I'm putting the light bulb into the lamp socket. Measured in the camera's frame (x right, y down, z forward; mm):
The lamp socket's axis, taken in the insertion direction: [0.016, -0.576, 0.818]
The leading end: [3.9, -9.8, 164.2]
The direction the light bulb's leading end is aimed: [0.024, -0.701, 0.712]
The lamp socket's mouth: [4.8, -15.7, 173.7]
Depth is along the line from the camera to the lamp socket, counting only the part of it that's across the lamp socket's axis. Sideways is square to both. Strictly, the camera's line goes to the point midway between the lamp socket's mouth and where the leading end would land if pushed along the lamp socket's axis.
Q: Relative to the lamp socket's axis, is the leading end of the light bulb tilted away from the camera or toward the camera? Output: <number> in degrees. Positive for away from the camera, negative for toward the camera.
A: -9
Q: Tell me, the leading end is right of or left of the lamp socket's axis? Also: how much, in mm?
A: Left, 0.7 mm
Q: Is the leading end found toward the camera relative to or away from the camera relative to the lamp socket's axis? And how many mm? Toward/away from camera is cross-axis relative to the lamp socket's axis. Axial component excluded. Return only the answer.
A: Toward, 0.7 mm
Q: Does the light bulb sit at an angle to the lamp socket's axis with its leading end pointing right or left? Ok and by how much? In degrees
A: Right, 1°
